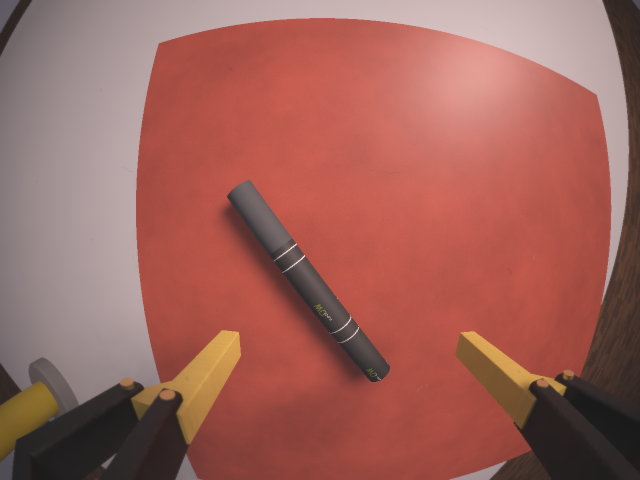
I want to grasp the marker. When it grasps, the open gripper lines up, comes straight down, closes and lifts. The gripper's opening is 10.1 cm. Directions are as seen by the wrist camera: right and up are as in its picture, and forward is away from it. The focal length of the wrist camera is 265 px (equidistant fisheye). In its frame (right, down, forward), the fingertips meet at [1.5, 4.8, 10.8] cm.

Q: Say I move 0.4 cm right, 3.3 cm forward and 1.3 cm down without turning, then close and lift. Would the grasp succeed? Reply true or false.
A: false

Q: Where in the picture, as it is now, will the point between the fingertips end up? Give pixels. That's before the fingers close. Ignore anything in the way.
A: [353, 348]

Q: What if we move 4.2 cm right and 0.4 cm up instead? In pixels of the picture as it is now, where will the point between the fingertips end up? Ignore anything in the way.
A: [443, 335]

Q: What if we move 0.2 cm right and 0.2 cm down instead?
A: [359, 354]

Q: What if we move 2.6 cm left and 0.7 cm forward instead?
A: [296, 345]

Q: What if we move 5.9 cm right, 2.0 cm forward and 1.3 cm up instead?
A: [454, 305]
